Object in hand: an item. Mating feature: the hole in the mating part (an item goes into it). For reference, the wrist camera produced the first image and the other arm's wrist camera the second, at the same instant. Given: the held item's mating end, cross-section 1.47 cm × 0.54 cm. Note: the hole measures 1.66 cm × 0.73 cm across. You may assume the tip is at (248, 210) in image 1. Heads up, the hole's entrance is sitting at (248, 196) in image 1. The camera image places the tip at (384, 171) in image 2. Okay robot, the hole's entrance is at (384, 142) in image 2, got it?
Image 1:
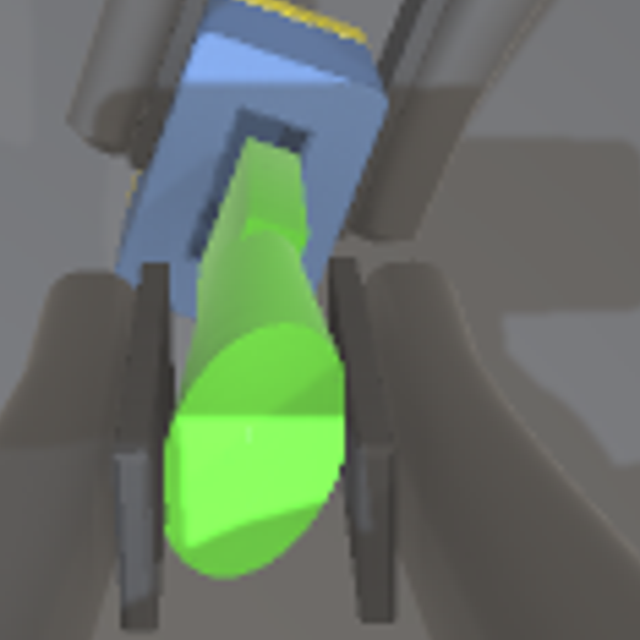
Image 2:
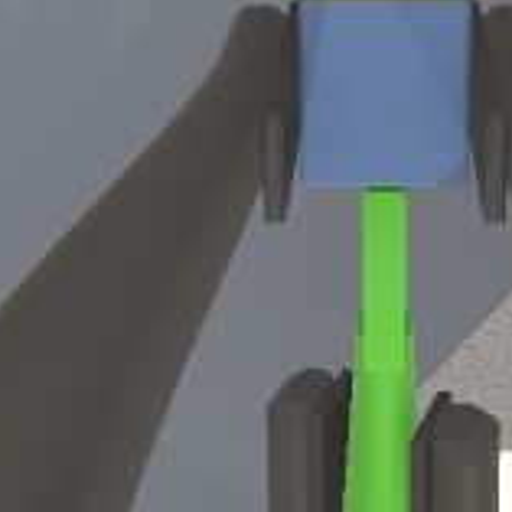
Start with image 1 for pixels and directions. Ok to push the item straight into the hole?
Yes. It's lined up and straight, so slide it straight in.
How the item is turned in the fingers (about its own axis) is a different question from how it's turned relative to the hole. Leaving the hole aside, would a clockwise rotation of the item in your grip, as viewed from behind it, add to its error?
Yes
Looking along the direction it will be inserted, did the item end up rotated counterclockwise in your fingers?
No
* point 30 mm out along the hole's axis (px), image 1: (251, 302)
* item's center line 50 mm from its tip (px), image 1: (253, 426)
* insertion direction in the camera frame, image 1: [-0.03, -0.32, 0.95]
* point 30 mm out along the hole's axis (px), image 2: (384, 344)
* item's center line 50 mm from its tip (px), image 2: (384, 497)
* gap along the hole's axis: 4.2 mm
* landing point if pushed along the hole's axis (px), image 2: (384, 142)
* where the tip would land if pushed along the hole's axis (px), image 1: (247, 197)
